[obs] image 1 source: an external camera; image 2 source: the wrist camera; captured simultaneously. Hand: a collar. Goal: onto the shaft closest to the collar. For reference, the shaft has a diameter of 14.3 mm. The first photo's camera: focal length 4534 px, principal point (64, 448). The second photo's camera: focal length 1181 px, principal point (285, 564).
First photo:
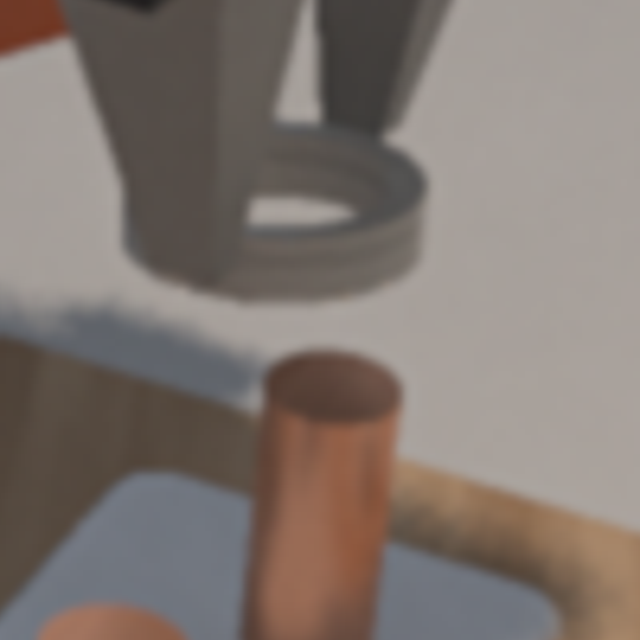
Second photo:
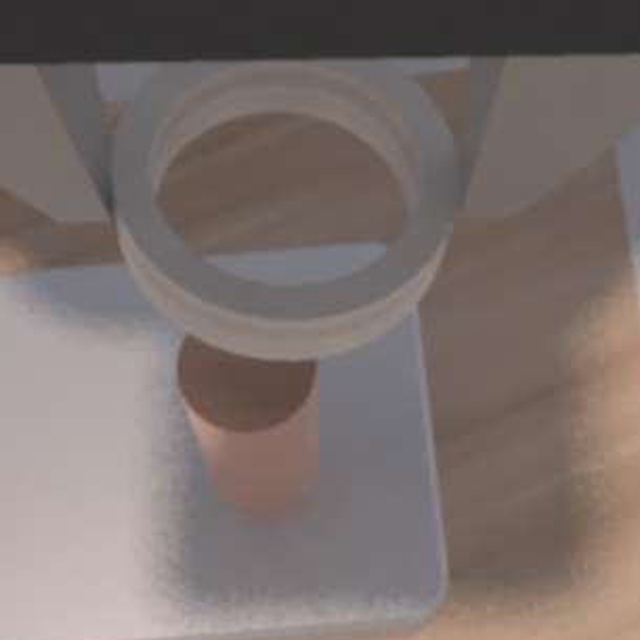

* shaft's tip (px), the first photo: (333, 386)
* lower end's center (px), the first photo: (272, 243)
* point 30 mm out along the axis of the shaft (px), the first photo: (361, 129)
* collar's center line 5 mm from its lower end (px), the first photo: (273, 198)
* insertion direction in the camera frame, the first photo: [-0.06, 0.83, 0.55]
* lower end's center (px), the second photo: (282, 216)
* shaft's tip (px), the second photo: (246, 366)
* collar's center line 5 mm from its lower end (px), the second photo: (285, 183)
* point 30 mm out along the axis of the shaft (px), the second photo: (219, 214)
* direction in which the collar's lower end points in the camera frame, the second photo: [-0.06, 0.32, 0.94]
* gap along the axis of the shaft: 11.2 mm
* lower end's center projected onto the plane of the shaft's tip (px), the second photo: (286, 272)
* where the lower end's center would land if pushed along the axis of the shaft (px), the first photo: (262, 337)
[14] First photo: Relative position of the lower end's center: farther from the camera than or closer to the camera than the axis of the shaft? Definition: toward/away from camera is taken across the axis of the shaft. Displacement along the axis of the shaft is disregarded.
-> farther
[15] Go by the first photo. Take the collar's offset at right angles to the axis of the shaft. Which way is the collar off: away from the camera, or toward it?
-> away
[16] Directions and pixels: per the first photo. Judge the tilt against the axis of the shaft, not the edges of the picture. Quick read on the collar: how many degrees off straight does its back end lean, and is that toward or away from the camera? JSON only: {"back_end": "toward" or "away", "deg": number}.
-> {"back_end": "away", "deg": 7}
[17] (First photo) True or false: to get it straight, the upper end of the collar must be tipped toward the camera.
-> True
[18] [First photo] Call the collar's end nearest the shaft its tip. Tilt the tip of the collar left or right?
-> Left
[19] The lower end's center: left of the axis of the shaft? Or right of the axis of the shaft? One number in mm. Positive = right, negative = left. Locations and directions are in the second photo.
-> 5.2
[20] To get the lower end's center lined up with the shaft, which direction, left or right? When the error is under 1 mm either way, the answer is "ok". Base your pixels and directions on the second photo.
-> left
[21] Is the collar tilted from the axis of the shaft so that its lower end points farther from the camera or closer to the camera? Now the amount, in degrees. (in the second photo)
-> closer, 5 degrees
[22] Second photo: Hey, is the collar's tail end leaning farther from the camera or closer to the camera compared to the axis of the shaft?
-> farther
